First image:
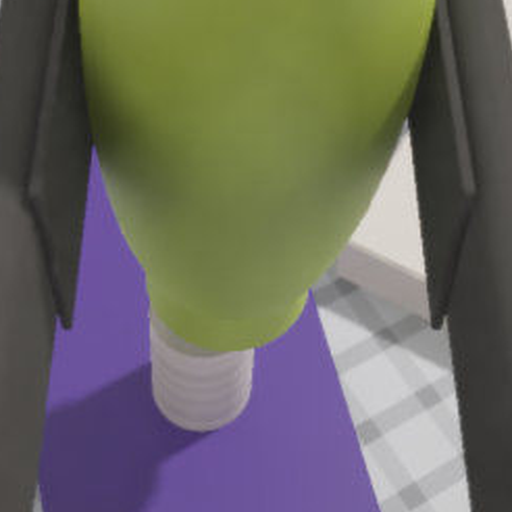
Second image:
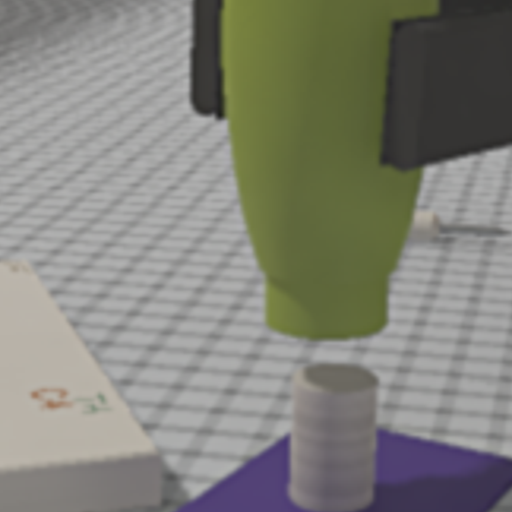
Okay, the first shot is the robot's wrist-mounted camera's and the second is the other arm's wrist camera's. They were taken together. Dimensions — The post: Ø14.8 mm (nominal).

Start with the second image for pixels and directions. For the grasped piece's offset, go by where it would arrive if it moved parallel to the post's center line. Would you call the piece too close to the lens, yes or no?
No
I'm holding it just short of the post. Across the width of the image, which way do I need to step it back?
To the right.
